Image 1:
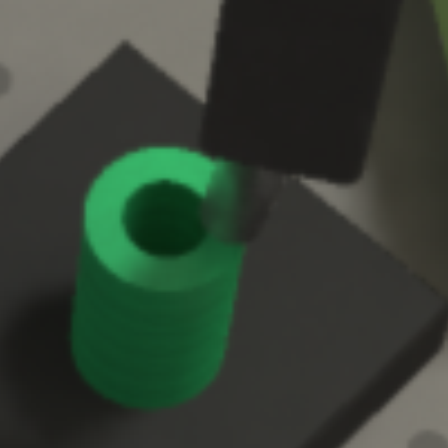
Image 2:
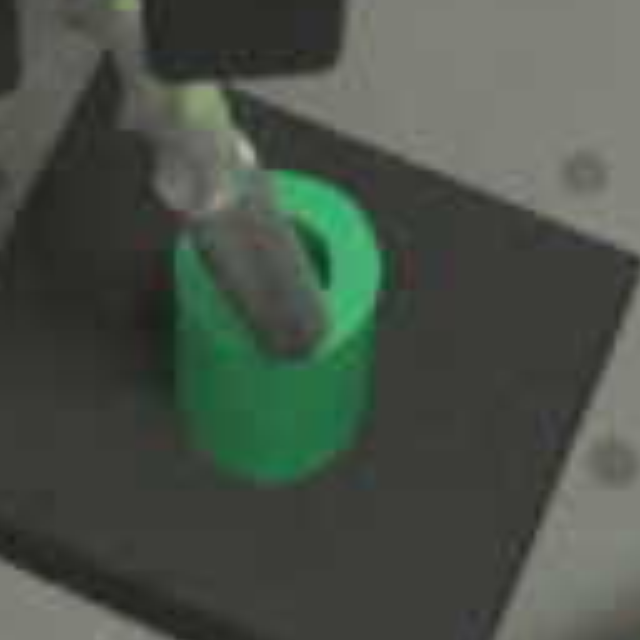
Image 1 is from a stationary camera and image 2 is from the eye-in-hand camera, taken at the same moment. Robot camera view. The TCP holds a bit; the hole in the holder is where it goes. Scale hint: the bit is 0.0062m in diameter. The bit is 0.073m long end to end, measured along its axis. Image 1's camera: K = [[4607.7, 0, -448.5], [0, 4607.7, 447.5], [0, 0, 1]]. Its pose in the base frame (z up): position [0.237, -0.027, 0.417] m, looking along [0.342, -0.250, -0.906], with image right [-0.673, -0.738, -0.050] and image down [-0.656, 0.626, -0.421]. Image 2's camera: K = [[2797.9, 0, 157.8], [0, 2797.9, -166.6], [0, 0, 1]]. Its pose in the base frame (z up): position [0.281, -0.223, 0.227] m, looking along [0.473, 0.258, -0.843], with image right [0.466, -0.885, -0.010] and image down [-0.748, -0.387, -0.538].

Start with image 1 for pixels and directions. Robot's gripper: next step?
Tilt the bit's tail end 3° left and 12° away from the camera, pivoting on its lower end. Move the bit 6.0 mm left. Then slide it straight in.

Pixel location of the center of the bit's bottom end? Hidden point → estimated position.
[233, 213]

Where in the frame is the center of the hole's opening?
[165, 218]

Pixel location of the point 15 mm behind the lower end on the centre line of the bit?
[252, 168]

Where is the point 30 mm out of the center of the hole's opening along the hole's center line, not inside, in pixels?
[190, 57]

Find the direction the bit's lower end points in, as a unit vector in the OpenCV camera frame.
[0.03, 0.22, 0.98]

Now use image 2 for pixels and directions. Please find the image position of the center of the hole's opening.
[277, 265]

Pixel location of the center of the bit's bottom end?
[290, 323]

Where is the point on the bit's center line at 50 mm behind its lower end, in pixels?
[143, 58]

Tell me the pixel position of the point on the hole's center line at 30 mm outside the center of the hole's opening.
[289, 75]

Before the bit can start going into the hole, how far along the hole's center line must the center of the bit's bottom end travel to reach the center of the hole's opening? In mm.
3.3 mm

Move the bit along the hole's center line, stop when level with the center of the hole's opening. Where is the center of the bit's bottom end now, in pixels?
[289, 341]

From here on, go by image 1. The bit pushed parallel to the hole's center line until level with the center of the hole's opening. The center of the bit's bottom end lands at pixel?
[230, 230]
